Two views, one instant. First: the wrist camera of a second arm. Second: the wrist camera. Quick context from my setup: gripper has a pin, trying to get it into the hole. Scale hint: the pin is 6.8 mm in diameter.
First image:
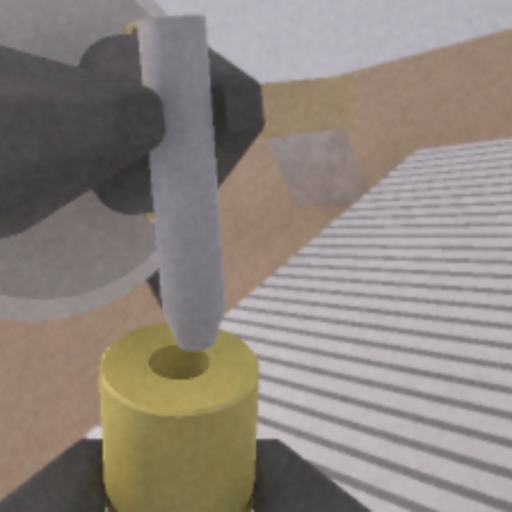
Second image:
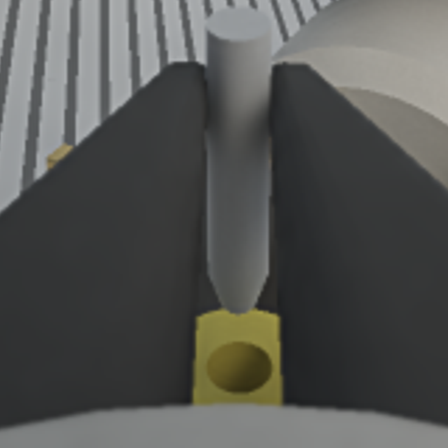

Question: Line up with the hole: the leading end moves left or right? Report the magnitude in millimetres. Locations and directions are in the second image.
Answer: Right, 0.2 mm
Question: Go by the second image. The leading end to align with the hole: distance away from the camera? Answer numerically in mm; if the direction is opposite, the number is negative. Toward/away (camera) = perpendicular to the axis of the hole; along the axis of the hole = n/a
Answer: -4.0
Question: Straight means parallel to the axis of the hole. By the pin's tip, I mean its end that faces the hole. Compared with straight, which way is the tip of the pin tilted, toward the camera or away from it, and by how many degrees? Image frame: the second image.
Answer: Away from the camera, 10.4°
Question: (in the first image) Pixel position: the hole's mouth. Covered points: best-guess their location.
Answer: (179, 361)
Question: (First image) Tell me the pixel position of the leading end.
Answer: (196, 343)
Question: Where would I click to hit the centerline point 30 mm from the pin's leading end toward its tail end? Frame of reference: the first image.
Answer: (174, 61)
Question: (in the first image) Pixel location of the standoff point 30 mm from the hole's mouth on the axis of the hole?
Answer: (179, 106)
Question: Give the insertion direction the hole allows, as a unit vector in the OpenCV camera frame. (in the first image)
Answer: [0.00, 0.94, 0.35]
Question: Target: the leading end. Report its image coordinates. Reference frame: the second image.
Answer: (238, 298)
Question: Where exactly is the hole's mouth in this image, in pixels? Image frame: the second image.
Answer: (239, 366)
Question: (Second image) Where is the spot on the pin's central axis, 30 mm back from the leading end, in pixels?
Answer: (238, 58)
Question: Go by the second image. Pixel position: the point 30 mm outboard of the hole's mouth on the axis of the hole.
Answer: (240, 92)
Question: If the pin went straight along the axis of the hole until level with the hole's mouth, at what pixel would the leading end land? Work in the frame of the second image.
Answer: (238, 339)
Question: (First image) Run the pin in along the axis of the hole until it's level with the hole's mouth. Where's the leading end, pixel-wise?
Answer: (196, 379)
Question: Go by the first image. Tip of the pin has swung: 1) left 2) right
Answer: 2
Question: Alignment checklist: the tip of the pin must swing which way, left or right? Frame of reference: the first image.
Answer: left
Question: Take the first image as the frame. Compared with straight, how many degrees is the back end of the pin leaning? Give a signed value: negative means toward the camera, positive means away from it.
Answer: +9.3°
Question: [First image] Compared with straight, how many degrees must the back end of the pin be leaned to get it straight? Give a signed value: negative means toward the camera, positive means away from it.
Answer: -9.3°
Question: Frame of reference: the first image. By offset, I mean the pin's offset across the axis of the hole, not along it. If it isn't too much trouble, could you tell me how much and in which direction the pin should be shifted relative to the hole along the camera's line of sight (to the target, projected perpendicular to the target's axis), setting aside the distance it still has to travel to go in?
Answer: 3.5 mm away from the camera
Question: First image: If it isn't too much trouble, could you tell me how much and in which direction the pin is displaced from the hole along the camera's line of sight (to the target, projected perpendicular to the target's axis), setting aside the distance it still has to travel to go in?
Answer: 3.5 mm toward the camera
